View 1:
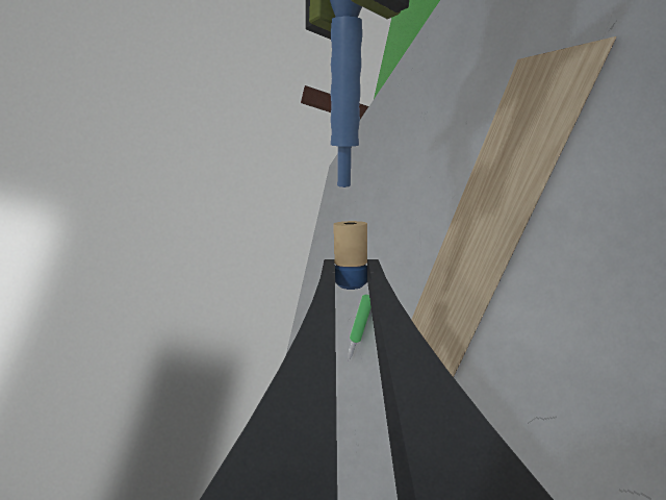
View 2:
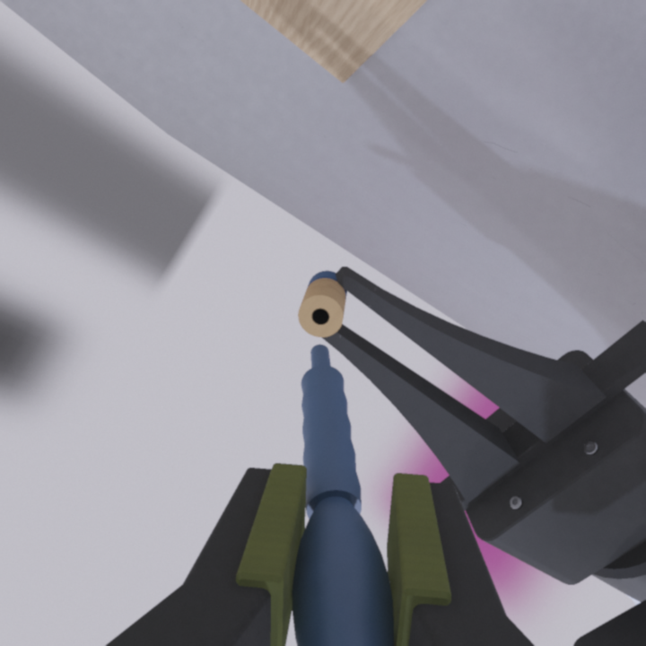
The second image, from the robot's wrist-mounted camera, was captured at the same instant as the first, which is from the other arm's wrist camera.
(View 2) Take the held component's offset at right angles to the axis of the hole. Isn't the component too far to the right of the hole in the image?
Yes
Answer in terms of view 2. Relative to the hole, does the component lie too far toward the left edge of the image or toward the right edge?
It lies too far toward the right edge.
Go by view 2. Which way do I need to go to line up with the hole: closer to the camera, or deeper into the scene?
Closer to the camera.
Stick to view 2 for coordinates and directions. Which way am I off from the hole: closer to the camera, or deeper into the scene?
Deeper into the scene.
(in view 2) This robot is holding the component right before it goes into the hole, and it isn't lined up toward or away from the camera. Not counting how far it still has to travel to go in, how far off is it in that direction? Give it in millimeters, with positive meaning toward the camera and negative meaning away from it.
-3.5 mm
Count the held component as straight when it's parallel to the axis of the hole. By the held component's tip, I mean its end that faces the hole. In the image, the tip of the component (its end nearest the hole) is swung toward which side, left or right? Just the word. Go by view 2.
left
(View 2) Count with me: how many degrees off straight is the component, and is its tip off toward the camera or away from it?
3 degrees, toward the camera.
